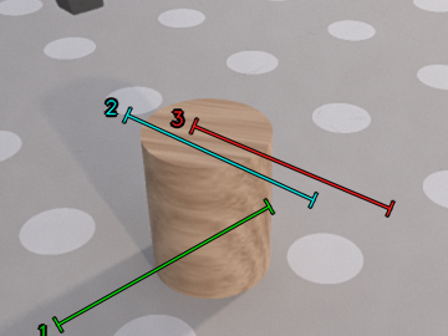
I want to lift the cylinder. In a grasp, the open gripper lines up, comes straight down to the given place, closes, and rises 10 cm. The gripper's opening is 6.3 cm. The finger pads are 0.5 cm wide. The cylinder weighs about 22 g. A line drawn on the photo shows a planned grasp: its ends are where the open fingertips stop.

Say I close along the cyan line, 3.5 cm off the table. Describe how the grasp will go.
It's held firmly, and lifts cleanly.
